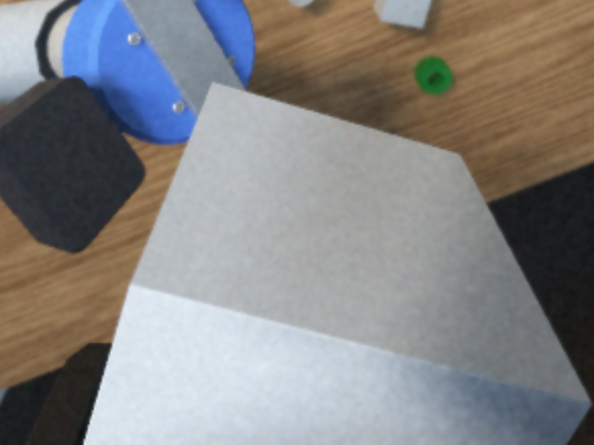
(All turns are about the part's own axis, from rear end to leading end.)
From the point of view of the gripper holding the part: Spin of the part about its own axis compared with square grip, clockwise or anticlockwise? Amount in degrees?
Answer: clockwise, 18 degrees
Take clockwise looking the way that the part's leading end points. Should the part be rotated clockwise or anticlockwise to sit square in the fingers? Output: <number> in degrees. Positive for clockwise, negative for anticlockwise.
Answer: -18
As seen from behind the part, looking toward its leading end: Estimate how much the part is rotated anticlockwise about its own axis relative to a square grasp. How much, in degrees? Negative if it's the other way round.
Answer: -18
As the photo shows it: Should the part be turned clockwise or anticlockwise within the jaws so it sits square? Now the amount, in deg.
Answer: anticlockwise, 18 degrees
